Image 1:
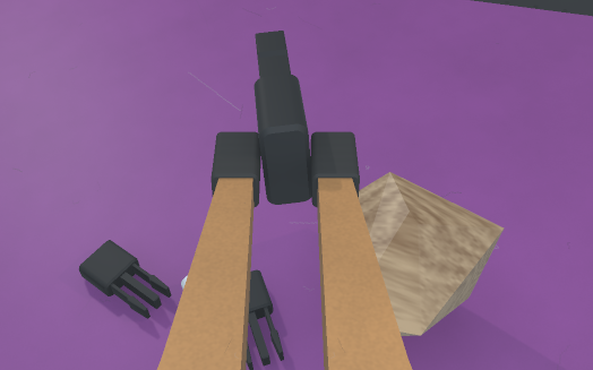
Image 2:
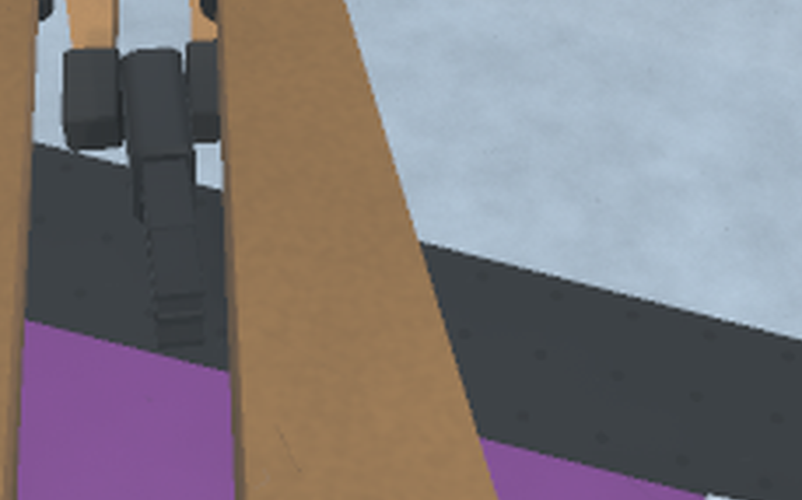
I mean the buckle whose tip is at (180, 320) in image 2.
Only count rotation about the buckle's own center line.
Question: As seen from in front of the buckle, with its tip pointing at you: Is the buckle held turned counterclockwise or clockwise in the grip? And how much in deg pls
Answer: 4.6° clockwise
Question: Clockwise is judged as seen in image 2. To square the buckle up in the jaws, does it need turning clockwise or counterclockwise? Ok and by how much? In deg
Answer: 4.6° counterclockwise
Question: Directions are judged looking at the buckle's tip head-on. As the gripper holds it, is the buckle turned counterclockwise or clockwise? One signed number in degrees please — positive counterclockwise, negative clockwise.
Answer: -4.6
